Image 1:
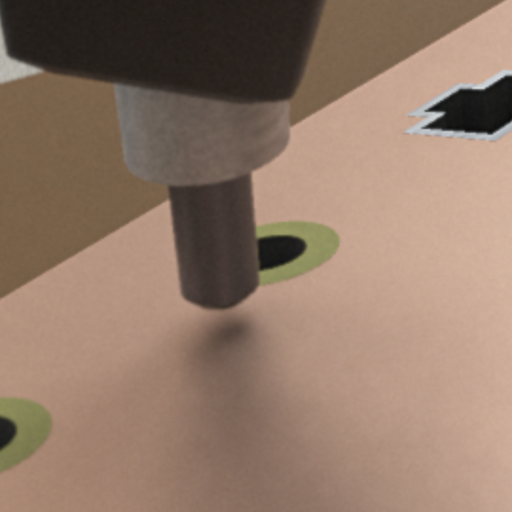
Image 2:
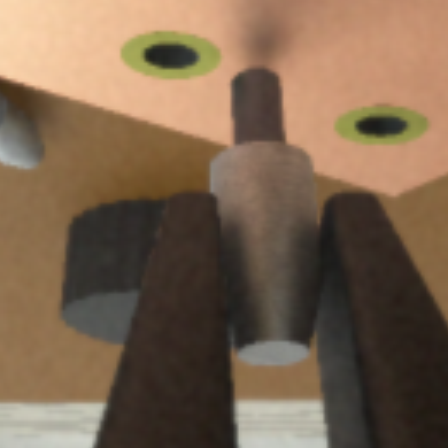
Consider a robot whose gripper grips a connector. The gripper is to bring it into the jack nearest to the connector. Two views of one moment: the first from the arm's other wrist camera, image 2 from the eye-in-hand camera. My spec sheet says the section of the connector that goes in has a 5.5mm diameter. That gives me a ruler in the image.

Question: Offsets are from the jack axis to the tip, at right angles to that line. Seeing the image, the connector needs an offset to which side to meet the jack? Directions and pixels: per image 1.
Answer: The right

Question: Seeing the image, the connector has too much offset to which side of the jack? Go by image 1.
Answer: The left

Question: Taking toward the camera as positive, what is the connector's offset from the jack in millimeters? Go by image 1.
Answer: 8.5 mm

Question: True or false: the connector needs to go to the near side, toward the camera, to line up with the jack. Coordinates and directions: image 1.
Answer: False

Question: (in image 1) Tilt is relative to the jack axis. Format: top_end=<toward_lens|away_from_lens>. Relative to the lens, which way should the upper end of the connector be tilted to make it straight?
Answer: top_end=away_from_lens

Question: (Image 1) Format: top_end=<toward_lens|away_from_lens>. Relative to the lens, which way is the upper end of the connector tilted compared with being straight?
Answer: top_end=toward_lens
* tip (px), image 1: [220, 295]
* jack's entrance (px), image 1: [265, 253]
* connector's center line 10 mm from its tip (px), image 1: [207, 160]
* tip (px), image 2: [255, 76]
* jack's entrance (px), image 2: [170, 56]
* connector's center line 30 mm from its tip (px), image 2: [272, 339]
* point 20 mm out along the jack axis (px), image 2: [159, 230]
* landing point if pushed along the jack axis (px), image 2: [255, 65]
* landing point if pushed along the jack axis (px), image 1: [223, 312]
